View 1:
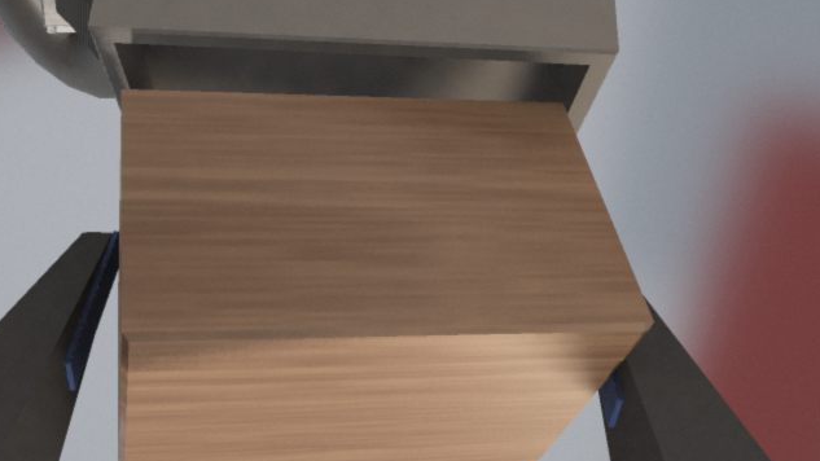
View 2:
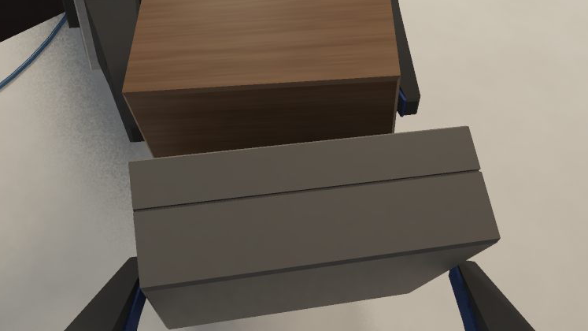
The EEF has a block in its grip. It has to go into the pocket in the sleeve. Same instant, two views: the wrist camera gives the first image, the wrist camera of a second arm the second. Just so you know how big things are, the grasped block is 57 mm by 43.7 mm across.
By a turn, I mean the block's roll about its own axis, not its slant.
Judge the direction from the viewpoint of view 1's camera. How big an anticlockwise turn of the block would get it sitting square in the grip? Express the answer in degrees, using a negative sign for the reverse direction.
10
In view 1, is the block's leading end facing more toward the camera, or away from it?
away
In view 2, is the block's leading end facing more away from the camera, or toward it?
toward
